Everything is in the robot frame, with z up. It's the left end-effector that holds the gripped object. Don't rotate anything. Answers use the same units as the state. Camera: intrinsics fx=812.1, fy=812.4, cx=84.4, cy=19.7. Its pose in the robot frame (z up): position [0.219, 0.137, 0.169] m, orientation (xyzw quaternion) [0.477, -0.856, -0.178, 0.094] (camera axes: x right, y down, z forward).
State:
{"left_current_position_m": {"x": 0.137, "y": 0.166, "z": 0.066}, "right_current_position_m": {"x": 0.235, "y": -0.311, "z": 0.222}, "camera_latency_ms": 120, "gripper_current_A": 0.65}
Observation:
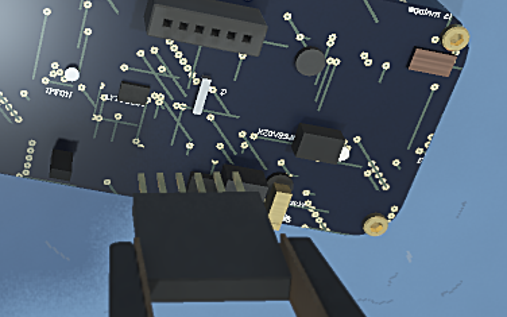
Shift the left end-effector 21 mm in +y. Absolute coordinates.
{"x": 0.137, "y": 0.187, "z": 0.066}
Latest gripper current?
0.65 A
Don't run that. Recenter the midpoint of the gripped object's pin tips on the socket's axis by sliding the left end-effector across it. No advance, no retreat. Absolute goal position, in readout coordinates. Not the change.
{"x": 0.147, "y": 0.152, "z": 0.066}
